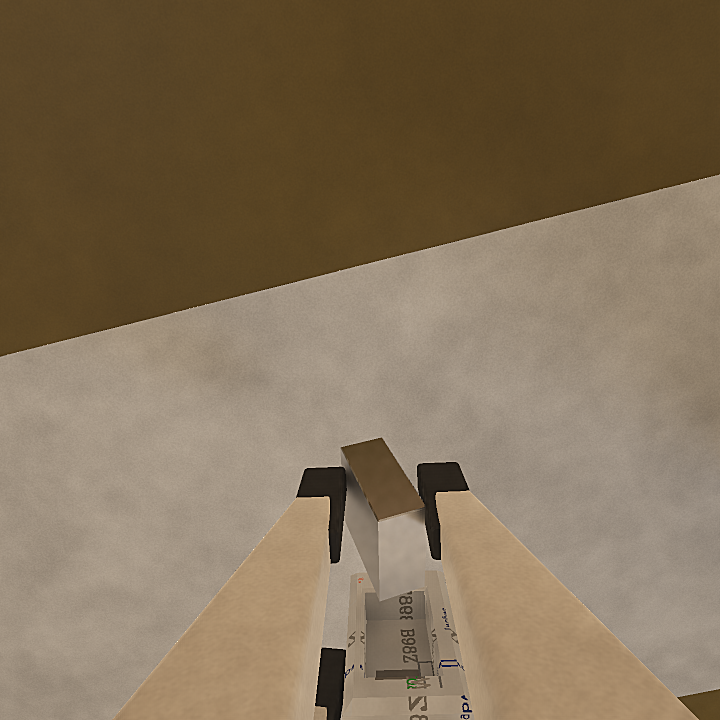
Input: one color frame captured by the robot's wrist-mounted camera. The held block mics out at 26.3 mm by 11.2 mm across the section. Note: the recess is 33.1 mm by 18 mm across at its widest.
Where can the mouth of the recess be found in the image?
(397, 626)
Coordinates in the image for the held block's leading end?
(381, 551)
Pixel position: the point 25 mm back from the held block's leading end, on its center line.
(380, 475)
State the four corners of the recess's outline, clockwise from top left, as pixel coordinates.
(364, 590), (424, 588), (439, 672), (363, 674)
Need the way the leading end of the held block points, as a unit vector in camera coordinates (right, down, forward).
[0.03, 0.88, 0.48]
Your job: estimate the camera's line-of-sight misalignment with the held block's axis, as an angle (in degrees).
41°
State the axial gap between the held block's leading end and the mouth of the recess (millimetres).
25 mm
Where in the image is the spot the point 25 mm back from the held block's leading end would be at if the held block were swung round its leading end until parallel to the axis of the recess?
(377, 457)
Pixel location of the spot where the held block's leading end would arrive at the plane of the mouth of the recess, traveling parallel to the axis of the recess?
(385, 638)
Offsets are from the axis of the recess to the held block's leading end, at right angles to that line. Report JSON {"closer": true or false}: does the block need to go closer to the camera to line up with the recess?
{"closer": false}
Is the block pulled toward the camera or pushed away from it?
pulled
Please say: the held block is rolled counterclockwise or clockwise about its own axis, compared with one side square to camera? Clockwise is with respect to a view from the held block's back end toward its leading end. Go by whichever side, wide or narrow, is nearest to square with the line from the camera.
Counterclockwise
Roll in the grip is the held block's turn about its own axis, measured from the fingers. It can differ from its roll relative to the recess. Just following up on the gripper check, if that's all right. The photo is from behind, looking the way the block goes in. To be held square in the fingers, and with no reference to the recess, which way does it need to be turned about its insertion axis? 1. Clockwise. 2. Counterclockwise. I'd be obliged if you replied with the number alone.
1
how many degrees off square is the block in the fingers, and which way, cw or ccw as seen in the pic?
19° ccw
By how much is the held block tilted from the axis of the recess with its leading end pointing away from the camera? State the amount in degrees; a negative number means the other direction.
19
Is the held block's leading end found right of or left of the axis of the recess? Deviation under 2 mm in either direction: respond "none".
Left
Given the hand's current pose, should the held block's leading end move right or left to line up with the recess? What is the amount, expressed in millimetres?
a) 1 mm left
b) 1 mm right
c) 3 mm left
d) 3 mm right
d
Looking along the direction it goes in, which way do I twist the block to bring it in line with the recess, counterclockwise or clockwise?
Twist it 19° clockwise.
